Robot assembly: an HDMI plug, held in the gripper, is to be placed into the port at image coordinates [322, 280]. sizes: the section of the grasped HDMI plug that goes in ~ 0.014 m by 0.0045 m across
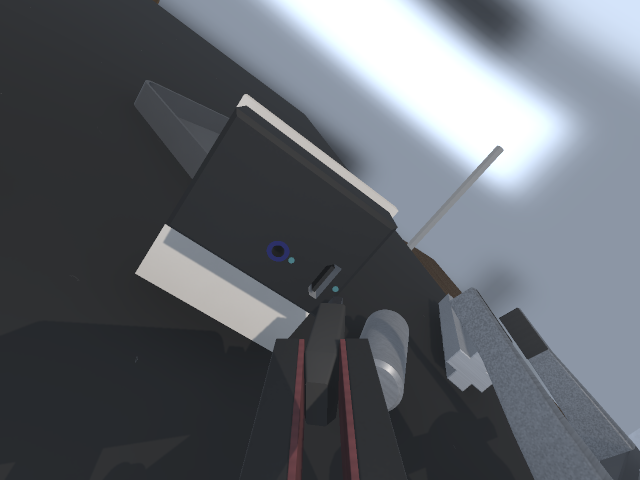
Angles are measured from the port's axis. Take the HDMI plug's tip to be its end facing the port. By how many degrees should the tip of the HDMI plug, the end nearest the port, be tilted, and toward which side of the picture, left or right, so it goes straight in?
8° to the left
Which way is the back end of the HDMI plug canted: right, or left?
It's canted left.
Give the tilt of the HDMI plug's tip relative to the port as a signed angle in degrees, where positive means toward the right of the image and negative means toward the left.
+8°
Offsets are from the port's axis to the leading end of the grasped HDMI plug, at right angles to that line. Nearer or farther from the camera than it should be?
farther
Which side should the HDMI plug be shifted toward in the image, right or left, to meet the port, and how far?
Left, 3.5 mm
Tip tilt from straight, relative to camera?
7° away from the camera.
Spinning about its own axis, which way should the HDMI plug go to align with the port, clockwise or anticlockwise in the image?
It should go clockwise.
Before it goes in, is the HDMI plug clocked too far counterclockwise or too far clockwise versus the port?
counterclockwise
